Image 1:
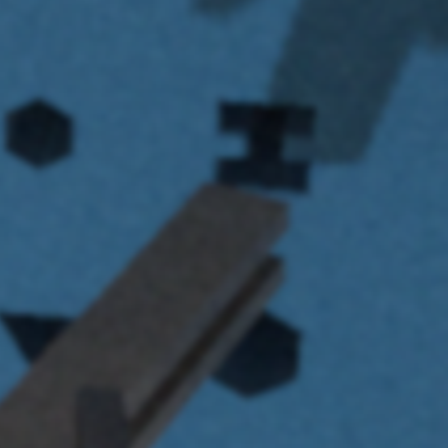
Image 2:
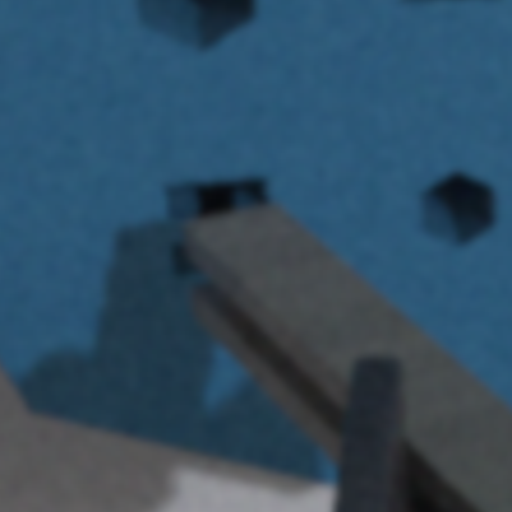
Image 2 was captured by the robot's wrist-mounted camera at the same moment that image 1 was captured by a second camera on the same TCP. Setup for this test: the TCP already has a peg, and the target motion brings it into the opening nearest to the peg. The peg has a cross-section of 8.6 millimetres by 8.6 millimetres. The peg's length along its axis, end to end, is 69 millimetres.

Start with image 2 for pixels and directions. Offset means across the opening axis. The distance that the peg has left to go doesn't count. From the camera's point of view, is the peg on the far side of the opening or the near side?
The near side
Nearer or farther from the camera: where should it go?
farther
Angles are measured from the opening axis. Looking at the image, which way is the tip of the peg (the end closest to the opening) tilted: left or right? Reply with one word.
left
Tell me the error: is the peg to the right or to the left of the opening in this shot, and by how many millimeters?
To the right, 1.1 millimeters
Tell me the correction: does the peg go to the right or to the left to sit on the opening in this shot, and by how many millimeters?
To the left, 1.1 millimeters
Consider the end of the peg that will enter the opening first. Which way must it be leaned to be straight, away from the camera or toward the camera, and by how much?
Toward the camera, 3°
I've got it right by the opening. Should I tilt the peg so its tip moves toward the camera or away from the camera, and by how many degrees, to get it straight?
Tip toward the camera, 3°
